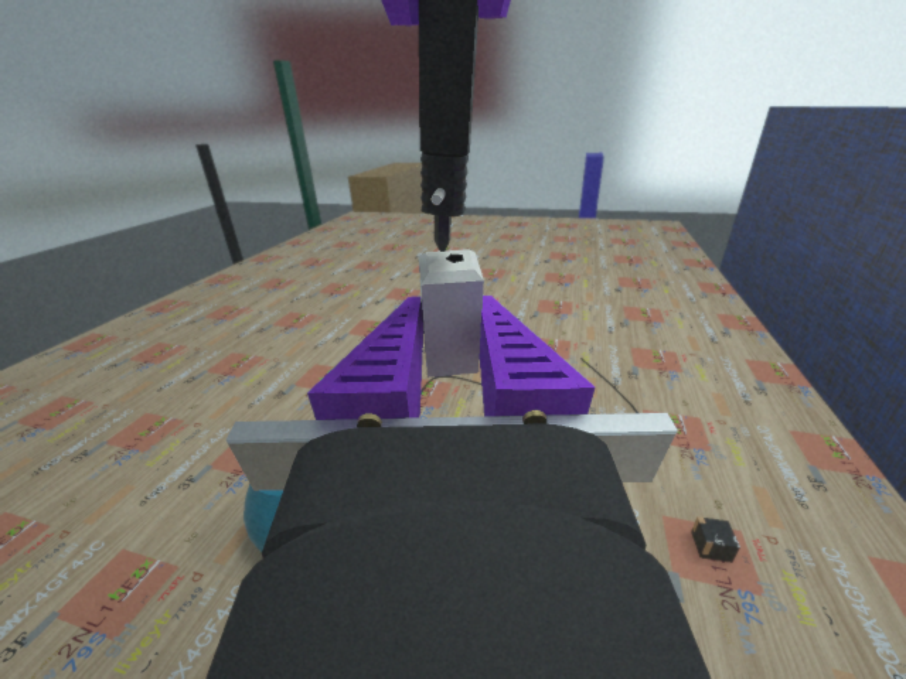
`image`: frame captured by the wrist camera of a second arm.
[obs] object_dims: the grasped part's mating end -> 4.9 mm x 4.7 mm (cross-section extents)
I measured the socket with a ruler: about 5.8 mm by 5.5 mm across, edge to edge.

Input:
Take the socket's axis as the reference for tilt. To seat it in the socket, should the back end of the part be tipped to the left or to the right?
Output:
left
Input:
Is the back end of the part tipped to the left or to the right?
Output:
right
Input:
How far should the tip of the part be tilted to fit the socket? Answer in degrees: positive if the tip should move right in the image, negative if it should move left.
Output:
+3°
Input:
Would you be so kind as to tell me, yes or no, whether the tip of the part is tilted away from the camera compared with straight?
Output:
No
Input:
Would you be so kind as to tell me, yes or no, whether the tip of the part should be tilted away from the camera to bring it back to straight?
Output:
Yes
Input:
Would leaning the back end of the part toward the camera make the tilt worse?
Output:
No
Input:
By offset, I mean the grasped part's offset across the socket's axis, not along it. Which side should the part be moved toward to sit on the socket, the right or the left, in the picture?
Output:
right
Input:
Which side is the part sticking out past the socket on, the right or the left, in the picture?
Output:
left
